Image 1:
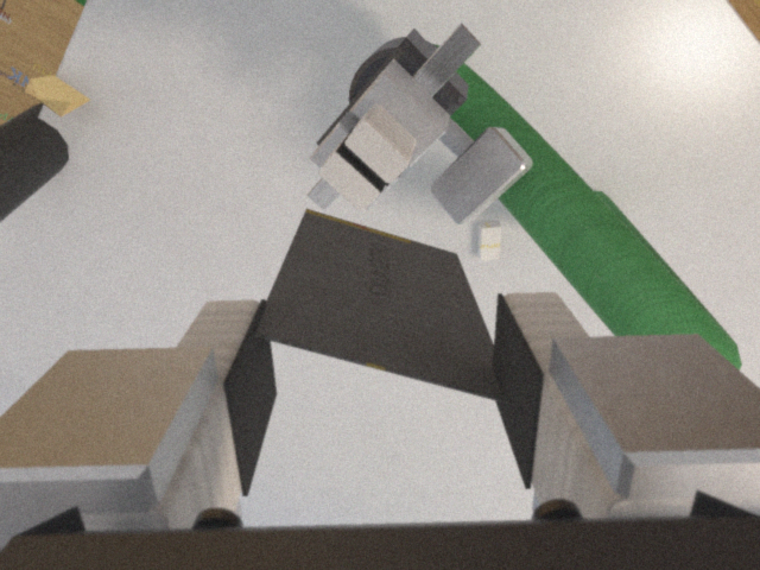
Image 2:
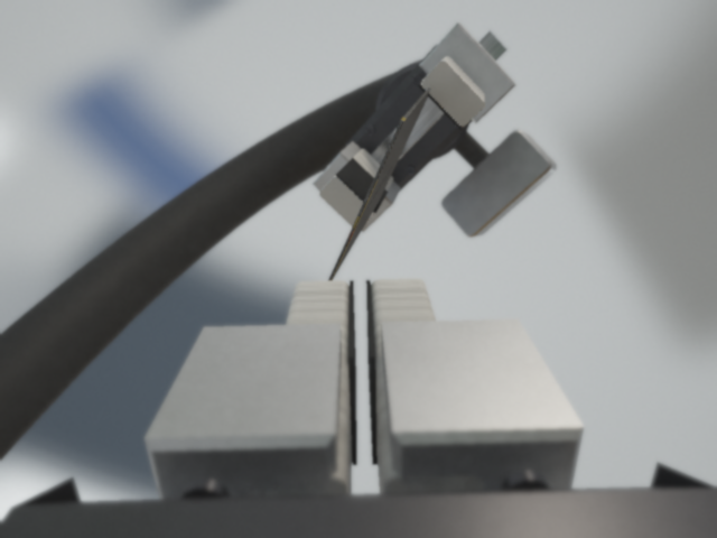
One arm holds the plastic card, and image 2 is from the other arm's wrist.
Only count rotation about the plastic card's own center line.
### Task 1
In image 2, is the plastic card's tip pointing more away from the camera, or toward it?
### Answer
toward

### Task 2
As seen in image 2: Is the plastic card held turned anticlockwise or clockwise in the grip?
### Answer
anticlockwise
